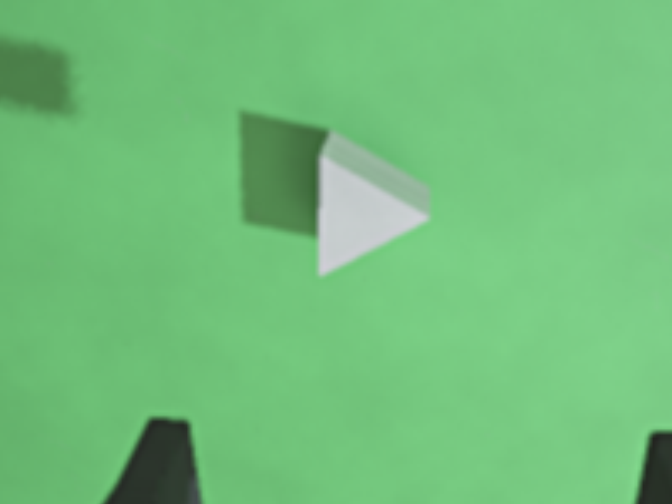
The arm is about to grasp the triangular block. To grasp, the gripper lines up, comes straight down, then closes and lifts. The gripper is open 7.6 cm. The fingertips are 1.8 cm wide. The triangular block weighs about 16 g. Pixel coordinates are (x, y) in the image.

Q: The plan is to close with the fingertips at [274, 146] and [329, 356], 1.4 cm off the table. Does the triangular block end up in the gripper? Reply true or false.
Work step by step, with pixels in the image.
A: Way in: clear.
The fingers overlap it by 1.4 cm from their tips.
They meet a corner or a slope.
That's too steep for friction to hold.
Answer: false
